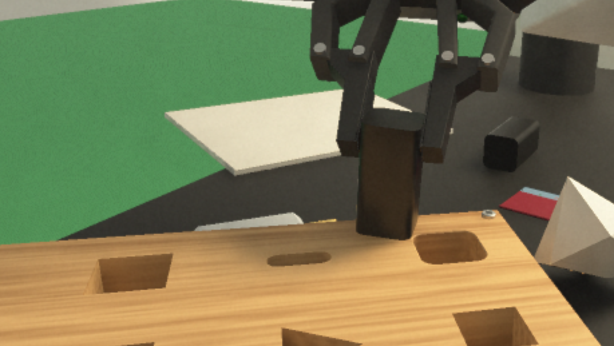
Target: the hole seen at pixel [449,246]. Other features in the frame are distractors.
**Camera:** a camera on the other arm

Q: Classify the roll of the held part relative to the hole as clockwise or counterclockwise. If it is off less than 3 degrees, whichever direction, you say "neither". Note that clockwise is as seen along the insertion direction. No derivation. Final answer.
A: Clockwise

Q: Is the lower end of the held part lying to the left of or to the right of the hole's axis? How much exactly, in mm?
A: Left, 23 mm

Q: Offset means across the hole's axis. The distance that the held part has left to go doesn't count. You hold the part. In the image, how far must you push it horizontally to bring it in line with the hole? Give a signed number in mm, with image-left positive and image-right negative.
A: -23 mm

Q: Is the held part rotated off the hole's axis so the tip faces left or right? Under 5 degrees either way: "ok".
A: ok

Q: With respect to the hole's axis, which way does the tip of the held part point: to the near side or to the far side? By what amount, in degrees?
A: Far side, 2 degrees

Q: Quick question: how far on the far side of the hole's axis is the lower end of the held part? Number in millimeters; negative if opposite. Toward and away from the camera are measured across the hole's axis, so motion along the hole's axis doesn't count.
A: +15

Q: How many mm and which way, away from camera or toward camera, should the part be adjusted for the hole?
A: 15 mm toward the camera.
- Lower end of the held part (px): (387, 224)
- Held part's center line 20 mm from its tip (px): (390, 177)
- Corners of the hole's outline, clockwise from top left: (409, 234), (471, 229), (490, 259), (423, 265)
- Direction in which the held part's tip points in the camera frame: [-0.11, 0.91, 0.40]

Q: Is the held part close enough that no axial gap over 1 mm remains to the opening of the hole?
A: Yes
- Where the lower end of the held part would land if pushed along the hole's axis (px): (387, 227)
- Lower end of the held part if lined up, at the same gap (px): (449, 244)
